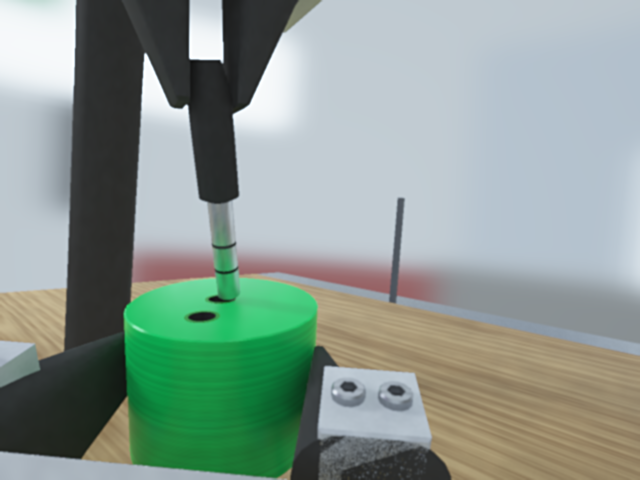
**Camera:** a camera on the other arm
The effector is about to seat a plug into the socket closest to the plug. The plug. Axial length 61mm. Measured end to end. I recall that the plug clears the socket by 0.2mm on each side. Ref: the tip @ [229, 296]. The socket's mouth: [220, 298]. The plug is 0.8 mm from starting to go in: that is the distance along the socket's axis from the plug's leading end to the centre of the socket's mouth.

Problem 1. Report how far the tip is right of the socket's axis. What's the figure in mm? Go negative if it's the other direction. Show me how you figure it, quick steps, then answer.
Tip at [229, 296], socket at [220, 298]
Gap along the axis ≈ 0.8 mm
Pushed straight in, it lands at [229, 298]
Its miss has a component of 8.8 px right
Scale that way ≈ 3.62 px/mm
Offset = 8.8 / 3.62 = 2.4 mm
Answer: 2.4
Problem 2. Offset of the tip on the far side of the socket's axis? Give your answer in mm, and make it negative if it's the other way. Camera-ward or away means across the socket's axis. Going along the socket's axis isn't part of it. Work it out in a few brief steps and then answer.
Tip at [229, 296], socket at [220, 298]
Gap along the axis ≈ 0.8 mm
Pushed straight in, it lands at [229, 298]
Its miss has a component of 0.1 px farther from the camera
Scale that way ≈ 1.12 px/mm
Offset = 0.1 / 1.12 = 0.1 mm
Answer: 0.1
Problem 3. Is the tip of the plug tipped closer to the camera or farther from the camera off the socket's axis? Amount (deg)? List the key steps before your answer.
If it were straight, the plug would be seen about 72° from end-on
It's seen about 57° from end-on
Its back end leans 72 - 57 = 15° closer to the camera, so its tip points farther from the camera
Answer: Farther, 15 degrees
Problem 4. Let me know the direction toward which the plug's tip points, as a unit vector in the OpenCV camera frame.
[-0.02, 0.90, 0.43]
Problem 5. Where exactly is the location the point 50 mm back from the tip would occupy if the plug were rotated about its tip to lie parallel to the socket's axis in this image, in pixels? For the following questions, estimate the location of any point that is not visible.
[230, 113]
